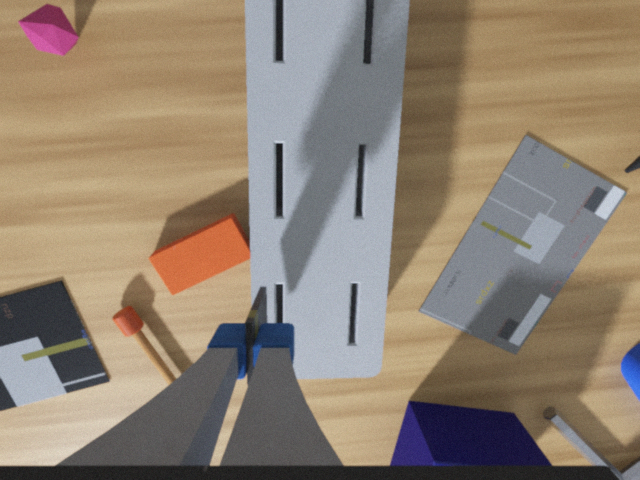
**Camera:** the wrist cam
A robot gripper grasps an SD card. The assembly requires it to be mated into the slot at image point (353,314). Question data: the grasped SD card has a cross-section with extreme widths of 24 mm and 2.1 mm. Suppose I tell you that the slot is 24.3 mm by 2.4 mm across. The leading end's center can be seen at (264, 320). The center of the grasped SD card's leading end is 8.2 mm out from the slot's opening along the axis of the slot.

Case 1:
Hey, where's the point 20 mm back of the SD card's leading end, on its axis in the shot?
(256, 345)
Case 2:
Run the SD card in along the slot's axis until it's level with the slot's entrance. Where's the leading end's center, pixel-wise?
(265, 309)
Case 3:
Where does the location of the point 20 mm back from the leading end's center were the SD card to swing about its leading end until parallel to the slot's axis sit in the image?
(262, 351)
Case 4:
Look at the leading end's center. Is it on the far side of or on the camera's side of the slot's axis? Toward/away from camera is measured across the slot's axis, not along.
Camera's side
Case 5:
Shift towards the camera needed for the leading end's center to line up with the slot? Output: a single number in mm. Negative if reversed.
-7.1
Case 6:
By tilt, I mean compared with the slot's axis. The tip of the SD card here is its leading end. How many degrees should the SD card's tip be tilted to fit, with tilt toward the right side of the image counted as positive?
-4°
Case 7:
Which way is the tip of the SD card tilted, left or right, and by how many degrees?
Right, 4 degrees
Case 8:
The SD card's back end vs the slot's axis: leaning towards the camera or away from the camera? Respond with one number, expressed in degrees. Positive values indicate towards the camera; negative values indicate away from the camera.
7
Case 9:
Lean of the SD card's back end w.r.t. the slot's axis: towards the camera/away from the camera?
Towards
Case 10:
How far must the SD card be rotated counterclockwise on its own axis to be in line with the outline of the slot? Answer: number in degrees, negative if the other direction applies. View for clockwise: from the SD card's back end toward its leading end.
-1
